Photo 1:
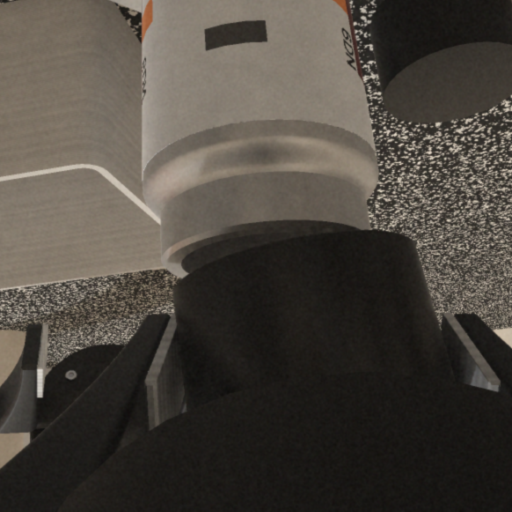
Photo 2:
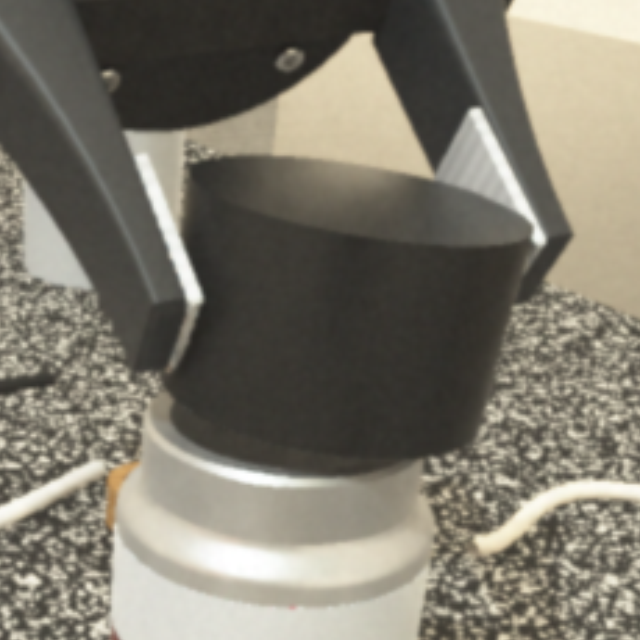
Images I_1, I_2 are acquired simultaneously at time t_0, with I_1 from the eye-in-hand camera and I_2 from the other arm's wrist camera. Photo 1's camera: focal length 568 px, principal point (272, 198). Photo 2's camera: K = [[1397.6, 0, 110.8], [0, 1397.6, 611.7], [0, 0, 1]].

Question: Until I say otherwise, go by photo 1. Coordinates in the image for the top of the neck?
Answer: (268, 260)
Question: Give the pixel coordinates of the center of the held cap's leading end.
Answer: (294, 274)
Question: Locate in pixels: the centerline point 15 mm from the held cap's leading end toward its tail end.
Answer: (310, 347)
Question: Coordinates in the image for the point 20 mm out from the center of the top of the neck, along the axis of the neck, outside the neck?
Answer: (277, 359)
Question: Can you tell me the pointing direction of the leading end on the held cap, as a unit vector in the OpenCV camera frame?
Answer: [-0.18, -0.91, 0.37]
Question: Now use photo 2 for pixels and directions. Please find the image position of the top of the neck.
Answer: (284, 419)
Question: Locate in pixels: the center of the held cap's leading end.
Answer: (317, 395)
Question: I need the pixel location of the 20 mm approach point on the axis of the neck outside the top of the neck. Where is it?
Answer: (299, 293)
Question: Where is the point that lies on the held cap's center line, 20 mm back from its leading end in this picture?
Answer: (344, 267)
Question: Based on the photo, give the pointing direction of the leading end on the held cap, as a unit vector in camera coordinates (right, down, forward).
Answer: [-0.13, 0.87, 0.48]
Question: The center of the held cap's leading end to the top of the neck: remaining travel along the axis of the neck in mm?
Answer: 3.4 mm
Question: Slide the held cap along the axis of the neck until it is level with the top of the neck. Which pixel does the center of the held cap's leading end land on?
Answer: (315, 416)
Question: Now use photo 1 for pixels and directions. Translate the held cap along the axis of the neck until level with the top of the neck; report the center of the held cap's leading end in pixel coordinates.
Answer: (293, 258)
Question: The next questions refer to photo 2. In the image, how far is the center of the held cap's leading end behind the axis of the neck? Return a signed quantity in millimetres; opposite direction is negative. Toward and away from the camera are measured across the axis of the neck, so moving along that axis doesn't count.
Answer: 2.6
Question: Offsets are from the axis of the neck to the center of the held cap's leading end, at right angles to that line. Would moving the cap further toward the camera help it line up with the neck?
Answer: Yes
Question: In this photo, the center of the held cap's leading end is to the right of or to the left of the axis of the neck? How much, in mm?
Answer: 4.5 mm right
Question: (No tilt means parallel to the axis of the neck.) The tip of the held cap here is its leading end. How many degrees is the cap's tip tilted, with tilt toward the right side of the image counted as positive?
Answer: -5°
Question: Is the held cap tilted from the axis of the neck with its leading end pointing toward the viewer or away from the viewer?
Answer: Toward
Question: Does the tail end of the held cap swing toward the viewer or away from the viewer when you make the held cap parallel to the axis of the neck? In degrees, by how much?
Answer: 3 degrees toward
